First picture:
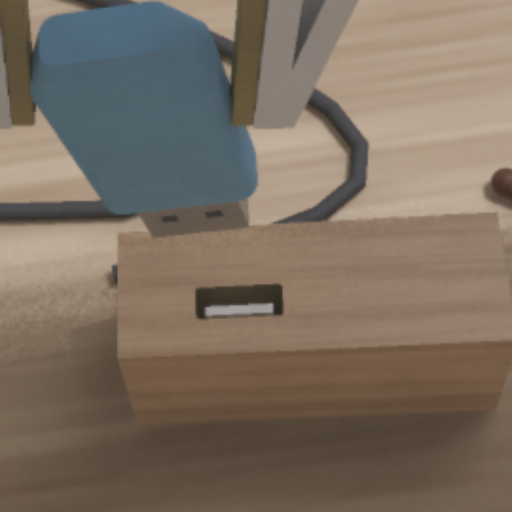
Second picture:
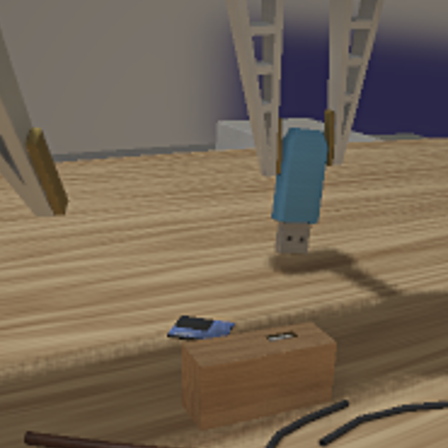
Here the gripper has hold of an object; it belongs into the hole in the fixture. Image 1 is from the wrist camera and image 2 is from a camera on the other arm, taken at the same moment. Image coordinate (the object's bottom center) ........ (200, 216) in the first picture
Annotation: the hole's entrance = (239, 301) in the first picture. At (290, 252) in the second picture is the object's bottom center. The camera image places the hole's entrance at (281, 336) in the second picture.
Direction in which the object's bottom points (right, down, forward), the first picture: [0.23, 0.41, 0.88]
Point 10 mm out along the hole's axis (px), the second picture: (283, 312)
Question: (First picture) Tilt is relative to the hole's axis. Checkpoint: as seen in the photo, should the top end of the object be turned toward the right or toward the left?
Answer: right
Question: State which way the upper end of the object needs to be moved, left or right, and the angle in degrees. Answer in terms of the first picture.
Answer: Right, 8 degrees
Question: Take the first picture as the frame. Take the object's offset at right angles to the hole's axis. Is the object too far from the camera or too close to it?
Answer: Too close to the camera, by 3.5 mm.
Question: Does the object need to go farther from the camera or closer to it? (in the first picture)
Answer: Farther from the camera, by 3.5 mm.
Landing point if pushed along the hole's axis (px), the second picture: (285, 331)
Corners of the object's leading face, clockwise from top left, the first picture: (151, 204), (247, 193), (250, 228), (152, 238)
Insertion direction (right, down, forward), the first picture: [0.11, 0.53, 0.84]
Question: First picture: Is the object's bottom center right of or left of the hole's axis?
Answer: Left
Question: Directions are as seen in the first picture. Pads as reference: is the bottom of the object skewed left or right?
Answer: Right
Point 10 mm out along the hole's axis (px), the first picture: (235, 270)
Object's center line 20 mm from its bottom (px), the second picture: (297, 200)
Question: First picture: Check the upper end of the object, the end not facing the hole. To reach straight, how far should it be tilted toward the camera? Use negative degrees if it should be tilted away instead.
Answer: -6°
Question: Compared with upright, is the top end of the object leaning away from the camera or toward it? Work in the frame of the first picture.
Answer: toward
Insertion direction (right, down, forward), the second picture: [-0.08, 0.95, 0.29]
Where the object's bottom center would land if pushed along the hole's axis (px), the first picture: (215, 326)
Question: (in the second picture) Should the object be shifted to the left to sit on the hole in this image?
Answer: Yes
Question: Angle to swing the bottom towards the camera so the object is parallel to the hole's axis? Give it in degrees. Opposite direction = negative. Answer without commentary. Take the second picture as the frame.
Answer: -10
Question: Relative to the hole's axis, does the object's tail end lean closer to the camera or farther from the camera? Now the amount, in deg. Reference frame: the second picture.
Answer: 10° farther
